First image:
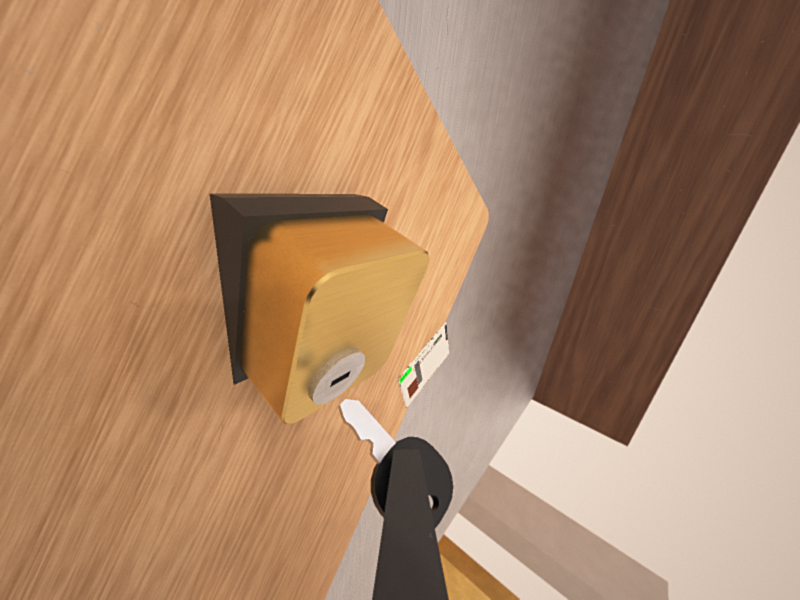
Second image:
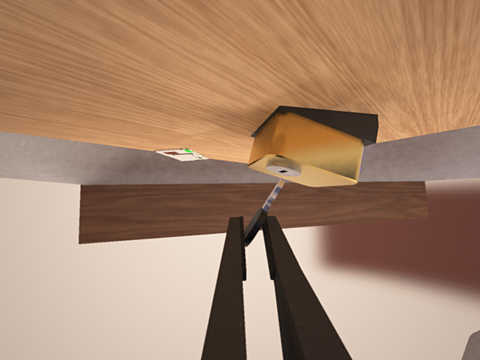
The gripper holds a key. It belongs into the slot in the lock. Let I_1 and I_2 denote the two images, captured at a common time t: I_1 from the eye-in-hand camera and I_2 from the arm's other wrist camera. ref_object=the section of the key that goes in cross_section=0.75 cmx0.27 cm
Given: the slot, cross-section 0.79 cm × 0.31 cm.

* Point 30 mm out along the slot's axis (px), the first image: (409, 450)
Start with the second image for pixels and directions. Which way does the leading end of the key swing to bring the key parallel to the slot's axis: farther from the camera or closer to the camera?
Farther
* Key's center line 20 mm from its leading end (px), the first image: (387, 454)
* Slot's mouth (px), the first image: (340, 378)
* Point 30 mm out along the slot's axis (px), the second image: (271, 220)
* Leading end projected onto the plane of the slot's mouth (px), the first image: (327, 387)
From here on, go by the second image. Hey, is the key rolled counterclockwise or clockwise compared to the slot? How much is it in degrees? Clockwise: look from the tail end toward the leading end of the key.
13.3° counterclockwise
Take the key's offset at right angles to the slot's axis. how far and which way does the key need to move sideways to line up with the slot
1.0 mm left
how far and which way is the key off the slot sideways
1.0 mm right
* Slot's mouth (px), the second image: (283, 171)
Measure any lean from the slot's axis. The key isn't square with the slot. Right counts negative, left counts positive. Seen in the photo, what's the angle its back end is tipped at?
19.2°
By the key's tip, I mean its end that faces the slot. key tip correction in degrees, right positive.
-19.2
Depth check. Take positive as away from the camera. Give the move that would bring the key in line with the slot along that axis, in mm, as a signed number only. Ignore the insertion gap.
+4.8
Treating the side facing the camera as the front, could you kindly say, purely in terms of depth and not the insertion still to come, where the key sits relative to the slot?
In front of it
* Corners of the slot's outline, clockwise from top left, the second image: (277, 171), (283, 170), (288, 171), (282, 172)
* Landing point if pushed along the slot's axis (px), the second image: (285, 170)
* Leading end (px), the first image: (341, 402)
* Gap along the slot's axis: 6.7 mm
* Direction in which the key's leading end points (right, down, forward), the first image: [-0.69, -0.72, 0.11]
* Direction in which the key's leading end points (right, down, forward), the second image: [0.54, -0.84, 0.02]
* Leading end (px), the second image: (282, 181)
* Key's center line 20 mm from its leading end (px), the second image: (263, 210)
